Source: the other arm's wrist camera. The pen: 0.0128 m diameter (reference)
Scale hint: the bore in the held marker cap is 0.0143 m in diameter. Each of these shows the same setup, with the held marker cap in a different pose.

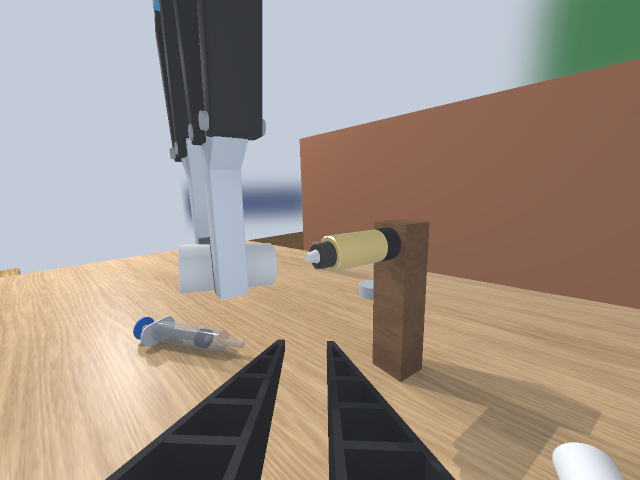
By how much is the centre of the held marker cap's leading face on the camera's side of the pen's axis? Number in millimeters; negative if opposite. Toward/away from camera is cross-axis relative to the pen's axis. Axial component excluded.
-3.7
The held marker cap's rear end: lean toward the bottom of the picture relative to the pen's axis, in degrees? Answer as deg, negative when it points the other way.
-7
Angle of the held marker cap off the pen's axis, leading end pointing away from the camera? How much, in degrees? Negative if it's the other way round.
-4
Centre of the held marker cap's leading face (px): [270, 263]

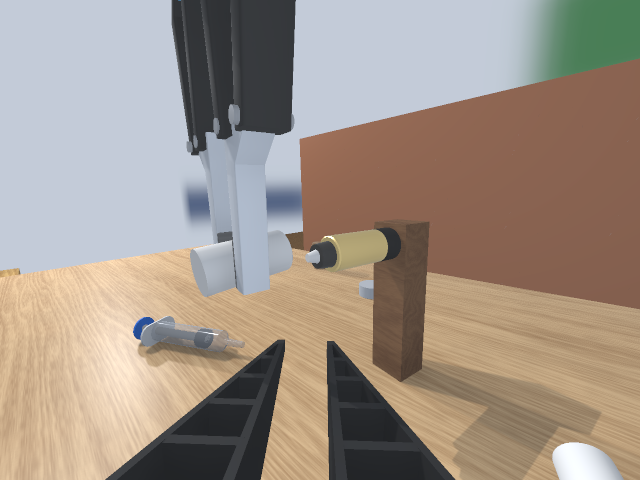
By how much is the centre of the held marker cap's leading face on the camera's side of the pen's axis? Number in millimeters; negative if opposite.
-1.7
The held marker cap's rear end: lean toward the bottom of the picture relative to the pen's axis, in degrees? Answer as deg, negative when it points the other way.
6
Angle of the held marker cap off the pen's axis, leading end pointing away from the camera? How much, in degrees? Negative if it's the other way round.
3
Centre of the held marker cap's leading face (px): [281, 250]
